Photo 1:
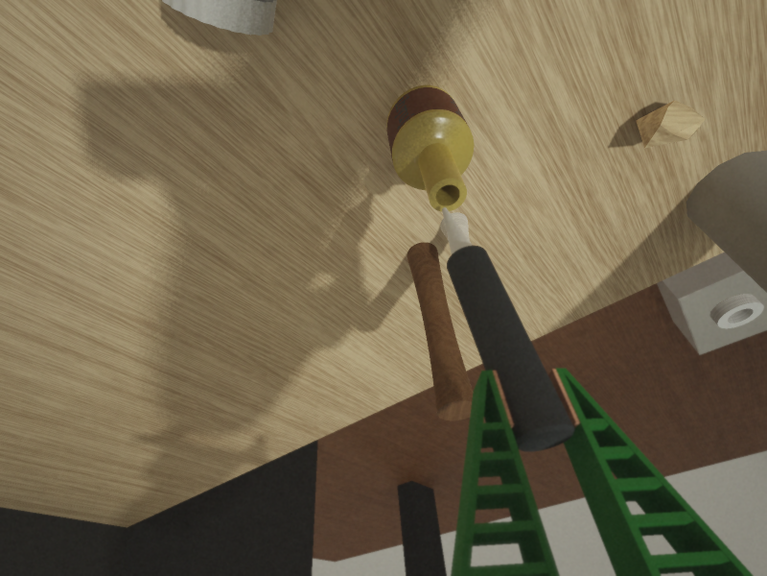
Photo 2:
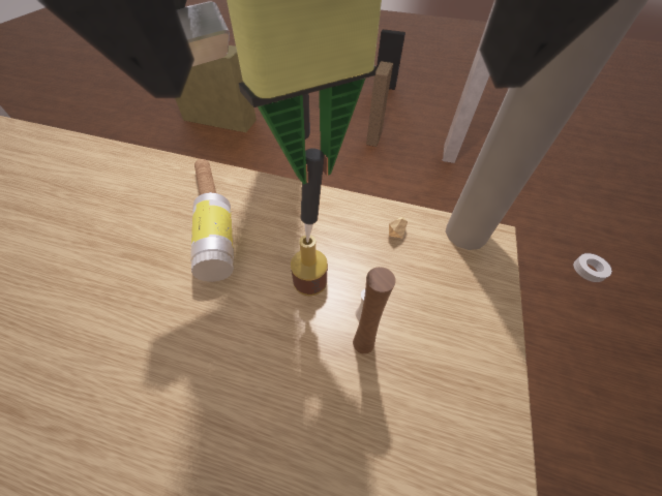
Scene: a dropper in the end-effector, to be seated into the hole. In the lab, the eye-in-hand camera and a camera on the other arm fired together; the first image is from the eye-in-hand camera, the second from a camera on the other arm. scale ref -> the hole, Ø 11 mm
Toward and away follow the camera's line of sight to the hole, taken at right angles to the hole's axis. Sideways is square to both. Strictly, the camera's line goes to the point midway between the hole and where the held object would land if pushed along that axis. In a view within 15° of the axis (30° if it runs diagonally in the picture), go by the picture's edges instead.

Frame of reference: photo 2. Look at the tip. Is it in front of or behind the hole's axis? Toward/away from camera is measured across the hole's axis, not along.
in front

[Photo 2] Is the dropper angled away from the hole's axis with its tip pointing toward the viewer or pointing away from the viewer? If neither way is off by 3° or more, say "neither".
neither

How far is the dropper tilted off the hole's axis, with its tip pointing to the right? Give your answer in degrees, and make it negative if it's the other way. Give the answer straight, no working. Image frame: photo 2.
-5

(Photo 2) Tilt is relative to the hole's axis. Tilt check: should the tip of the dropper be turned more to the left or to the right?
right
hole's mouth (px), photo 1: [447, 195]
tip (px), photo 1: [444, 209]
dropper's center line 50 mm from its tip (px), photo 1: [479, 289]
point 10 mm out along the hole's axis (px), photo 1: [452, 207]
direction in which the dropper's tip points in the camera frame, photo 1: [-0.14, -0.74, 0.66]
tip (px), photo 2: [307, 241]
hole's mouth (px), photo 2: [307, 241]
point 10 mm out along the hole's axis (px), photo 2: [307, 234]
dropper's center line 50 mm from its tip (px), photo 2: [310, 206]
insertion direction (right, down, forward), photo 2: [-0.02, 0.61, 0.79]
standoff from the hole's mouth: 5 mm
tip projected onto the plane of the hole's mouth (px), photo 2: [307, 244]
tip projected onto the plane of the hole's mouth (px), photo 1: [442, 203]
